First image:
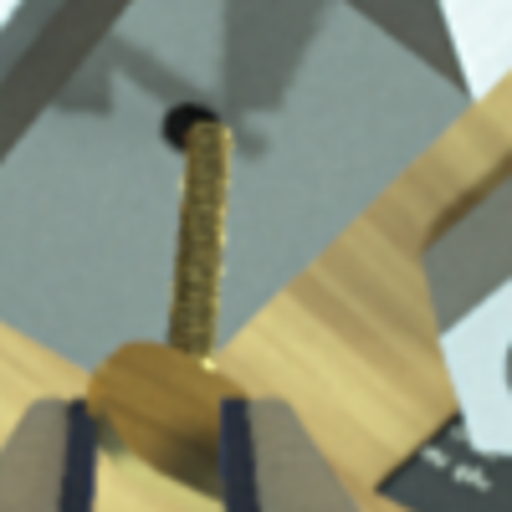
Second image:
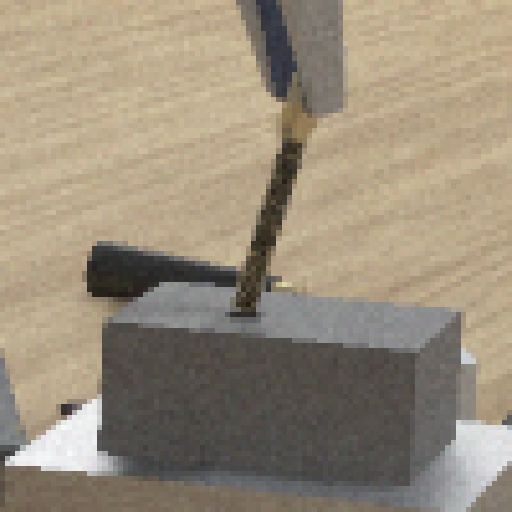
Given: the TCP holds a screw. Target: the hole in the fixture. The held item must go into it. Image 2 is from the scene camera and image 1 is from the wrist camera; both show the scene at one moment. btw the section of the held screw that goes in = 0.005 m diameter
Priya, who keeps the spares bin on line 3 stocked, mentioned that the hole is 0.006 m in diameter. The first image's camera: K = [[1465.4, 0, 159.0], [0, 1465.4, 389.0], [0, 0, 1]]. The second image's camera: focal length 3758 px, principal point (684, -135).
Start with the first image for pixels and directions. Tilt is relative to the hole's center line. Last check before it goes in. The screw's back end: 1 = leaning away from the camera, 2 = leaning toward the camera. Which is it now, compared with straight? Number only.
1

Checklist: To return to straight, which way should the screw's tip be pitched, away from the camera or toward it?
The tip should be pitched 12° away from the camera.

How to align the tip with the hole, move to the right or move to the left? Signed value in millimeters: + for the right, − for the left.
-2.1

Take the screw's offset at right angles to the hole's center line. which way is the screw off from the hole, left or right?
right

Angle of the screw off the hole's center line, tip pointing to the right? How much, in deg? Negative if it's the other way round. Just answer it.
5

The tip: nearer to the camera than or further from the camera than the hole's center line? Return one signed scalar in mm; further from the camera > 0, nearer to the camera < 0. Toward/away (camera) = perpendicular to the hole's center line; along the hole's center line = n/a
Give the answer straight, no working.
0.7

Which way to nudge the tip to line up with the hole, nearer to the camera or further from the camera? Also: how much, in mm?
nearer, 0.7 mm
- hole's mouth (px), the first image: (190, 129)
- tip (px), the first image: (209, 137)
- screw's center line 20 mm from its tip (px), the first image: (197, 277)
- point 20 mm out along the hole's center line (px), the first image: (193, 235)
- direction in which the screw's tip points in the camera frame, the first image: [0.08, -0.80, 0.60]
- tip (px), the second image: (243, 309)
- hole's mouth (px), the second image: (244, 316)
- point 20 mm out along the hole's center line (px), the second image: (250, 203)
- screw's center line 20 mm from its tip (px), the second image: (275, 201)
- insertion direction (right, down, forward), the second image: [-0.06, 0.99, 0.09]
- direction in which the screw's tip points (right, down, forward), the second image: [-0.29, 0.95, 0.06]
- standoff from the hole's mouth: 0.7 mm
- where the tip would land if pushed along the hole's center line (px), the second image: (243, 313)
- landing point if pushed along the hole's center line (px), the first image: (209, 134)

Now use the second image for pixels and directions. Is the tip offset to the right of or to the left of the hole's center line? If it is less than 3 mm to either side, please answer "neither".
neither
